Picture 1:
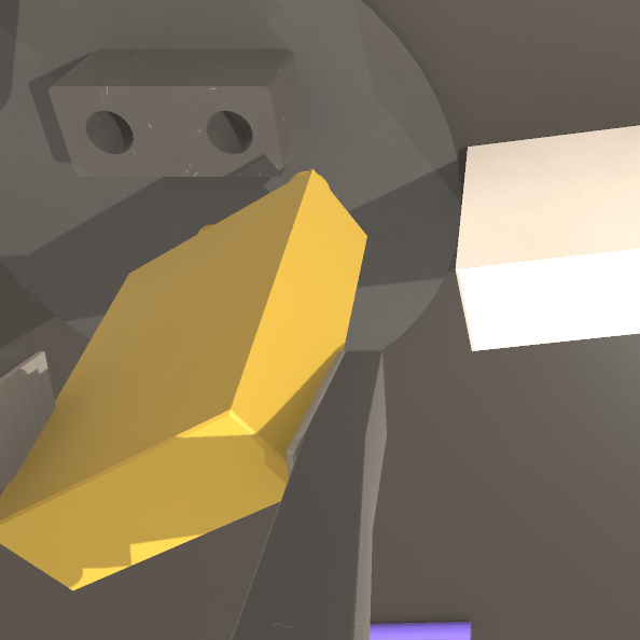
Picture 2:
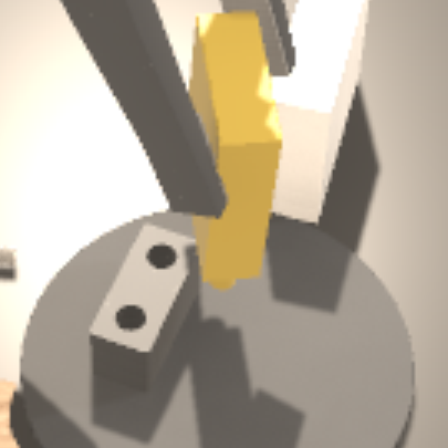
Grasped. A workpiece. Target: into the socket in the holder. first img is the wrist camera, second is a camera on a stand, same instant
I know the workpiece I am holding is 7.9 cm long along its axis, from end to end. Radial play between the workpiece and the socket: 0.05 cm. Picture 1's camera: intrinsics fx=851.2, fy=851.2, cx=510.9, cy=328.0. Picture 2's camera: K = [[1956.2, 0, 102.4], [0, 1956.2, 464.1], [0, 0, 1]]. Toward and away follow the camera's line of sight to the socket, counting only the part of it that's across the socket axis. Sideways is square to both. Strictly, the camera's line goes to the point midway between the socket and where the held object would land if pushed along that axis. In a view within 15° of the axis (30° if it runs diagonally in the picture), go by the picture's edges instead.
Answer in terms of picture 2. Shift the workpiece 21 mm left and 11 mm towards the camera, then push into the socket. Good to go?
No. Swing the workpiece's rear end 3° left, pivoting on its leading end. Roll it 30° clockwise, as seen from its rear end. Then make that move, and guide it straight in.
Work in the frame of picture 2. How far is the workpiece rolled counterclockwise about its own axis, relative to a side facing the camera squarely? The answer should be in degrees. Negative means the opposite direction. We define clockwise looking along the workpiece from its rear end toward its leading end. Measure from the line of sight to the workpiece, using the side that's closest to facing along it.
14
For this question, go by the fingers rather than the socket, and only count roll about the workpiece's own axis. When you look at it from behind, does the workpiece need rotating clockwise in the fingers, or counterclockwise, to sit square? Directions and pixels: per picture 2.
clockwise
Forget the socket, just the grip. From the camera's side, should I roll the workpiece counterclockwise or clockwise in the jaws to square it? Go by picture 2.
clockwise
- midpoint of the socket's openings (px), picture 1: [169, 132]
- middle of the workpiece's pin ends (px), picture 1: [263, 214]
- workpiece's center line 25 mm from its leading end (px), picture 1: [235, 283]
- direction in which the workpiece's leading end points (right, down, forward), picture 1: [-0.02, -0.62, 0.78]
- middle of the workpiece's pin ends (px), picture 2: [216, 246]
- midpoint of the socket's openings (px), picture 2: [146, 287]
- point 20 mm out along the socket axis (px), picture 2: [146, 248]
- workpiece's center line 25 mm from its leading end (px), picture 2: [222, 196]
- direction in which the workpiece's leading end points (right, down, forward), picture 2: [-0.03, 0.49, 0.87]
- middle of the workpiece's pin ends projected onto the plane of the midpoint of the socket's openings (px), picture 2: [215, 258]
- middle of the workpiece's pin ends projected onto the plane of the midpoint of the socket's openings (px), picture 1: [269, 200]
